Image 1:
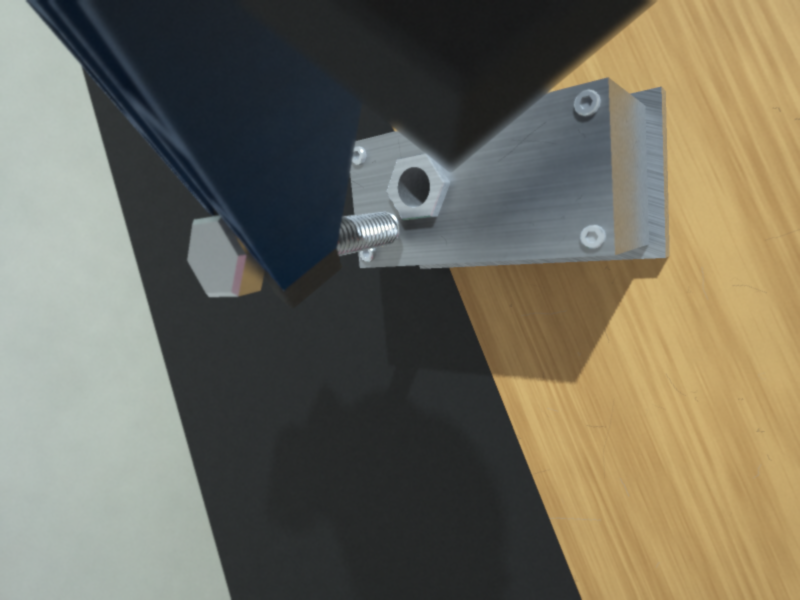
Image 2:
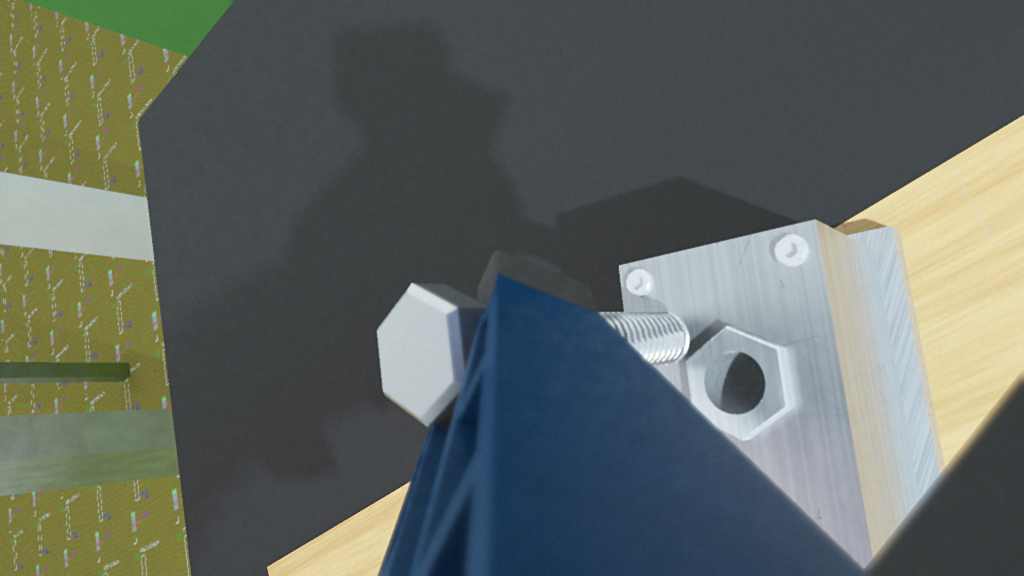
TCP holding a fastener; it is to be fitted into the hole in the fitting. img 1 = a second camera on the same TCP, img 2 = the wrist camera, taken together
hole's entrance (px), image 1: [413, 187]
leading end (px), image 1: [386, 228]
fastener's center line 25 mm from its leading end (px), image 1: [341, 236]
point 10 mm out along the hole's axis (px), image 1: [395, 186]
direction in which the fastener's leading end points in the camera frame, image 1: [0.54, -0.22, 0.82]
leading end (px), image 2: [666, 338]
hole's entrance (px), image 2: [733, 382]
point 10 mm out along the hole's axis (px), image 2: [713, 383]
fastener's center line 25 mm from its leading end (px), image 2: [600, 342]
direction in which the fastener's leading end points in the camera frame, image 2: [0.68, 0.02, 0.73]
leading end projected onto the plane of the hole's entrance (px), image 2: [672, 338]
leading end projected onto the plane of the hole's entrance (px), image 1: [391, 228]

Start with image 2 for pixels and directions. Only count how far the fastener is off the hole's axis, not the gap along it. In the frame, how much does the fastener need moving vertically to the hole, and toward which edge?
9.3 mm, toward the bottom edge

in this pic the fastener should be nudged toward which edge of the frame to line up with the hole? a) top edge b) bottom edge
b

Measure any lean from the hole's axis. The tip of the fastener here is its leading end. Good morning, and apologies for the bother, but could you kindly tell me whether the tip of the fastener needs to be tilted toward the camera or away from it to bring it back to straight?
Away

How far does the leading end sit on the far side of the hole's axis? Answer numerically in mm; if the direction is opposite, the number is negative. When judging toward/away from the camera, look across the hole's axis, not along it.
14.2

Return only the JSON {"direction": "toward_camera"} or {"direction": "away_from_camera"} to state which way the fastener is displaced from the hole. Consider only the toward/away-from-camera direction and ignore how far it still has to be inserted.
{"direction": "away_from_camera"}

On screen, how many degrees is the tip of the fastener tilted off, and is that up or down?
3.8°, up

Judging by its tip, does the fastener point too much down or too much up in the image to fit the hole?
up

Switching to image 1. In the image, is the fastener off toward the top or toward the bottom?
Bottom

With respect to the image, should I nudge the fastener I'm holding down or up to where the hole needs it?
up

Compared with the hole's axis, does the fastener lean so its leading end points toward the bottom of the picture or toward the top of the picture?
up

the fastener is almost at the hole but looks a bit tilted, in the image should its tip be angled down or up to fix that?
its tip should be angled down.
